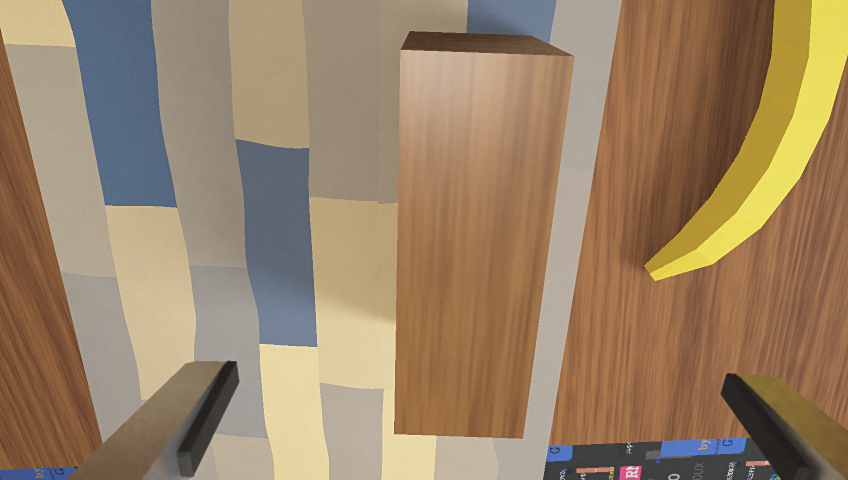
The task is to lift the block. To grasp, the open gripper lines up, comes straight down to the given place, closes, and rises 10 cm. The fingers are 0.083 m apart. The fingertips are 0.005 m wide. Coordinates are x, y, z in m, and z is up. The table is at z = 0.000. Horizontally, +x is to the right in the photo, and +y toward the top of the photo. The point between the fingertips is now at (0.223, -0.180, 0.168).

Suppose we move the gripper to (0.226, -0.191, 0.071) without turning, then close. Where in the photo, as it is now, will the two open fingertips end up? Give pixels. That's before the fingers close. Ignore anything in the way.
(341, 221) and (588, 227)

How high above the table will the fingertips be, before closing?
0.071 m

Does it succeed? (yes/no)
yes

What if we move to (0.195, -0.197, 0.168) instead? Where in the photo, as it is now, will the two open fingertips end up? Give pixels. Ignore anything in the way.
(98, 447) and (546, 459)
